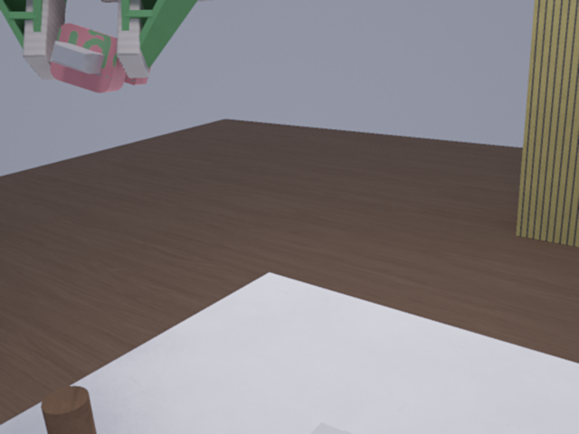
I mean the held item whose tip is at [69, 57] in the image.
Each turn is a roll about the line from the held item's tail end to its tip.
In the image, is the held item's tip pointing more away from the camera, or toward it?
toward

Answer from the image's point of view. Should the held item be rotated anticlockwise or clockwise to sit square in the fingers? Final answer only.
anticlockwise

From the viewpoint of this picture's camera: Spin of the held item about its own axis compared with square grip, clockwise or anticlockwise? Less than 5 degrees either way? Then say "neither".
clockwise
